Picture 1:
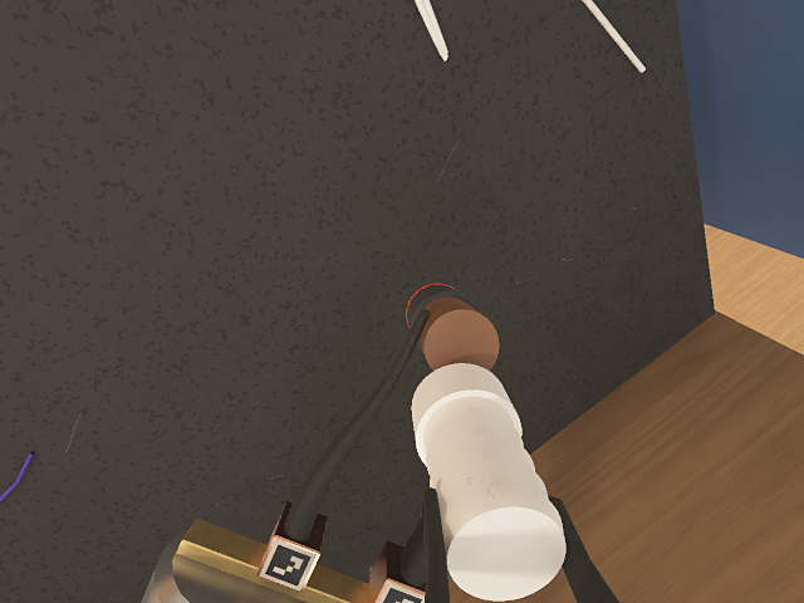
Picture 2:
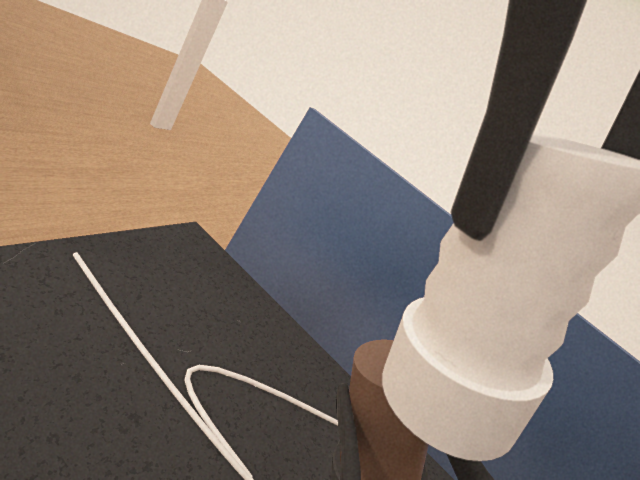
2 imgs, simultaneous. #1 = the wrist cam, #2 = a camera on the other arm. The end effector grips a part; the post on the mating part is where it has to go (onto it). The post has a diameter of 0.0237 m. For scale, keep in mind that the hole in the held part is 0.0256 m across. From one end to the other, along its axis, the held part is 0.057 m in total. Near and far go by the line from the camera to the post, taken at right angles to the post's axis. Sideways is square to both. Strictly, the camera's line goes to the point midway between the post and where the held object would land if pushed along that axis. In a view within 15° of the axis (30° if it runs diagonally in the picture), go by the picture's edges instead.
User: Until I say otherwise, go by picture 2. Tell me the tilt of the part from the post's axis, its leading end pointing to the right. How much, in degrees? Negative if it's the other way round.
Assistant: -9

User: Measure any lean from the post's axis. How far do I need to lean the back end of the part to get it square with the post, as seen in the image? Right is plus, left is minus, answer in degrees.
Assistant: -9°

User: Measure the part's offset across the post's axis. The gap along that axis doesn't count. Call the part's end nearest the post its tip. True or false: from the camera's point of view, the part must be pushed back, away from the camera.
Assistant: True

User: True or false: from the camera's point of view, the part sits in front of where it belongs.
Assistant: True

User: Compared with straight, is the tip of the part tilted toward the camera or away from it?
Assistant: The tip is tilted 7° away from the camera.

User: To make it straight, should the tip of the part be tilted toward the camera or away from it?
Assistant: The tip should be tilted 7° toward the camera.

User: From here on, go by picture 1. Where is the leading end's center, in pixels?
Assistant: [459, 406]

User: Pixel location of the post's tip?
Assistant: [461, 346]

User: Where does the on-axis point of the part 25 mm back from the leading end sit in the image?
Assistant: [474, 456]

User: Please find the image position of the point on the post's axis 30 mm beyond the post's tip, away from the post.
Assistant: [481, 372]

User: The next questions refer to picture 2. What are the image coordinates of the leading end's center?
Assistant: [446, 396]

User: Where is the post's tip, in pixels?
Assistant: [398, 363]

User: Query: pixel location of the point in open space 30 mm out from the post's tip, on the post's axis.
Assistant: [417, 258]

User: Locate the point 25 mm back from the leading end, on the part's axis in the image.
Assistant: [490, 306]

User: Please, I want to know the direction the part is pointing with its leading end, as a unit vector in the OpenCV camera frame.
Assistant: [-0.19, 0.88, 0.44]

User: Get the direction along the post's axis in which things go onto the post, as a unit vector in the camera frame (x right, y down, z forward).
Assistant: [-0.10, 0.95, 0.29]

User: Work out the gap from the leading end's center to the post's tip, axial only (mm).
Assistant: 4

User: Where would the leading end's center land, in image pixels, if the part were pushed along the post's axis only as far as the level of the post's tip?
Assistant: [443, 410]

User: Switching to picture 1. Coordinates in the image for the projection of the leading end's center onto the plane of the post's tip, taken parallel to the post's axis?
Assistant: [457, 402]
